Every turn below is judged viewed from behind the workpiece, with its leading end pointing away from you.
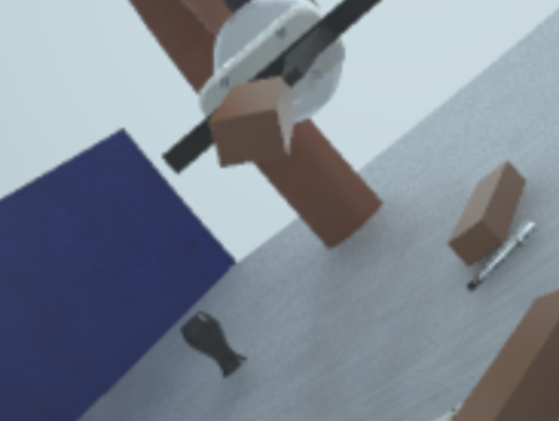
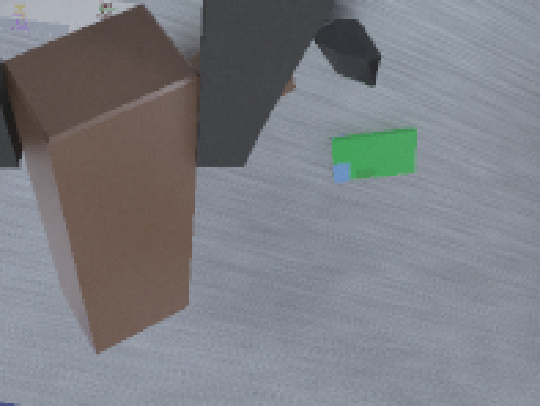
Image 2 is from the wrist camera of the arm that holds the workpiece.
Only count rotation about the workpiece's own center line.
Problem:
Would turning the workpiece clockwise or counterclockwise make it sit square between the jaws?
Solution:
Clockwise
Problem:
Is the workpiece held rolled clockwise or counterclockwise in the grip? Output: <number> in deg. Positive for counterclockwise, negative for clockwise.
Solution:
29.4
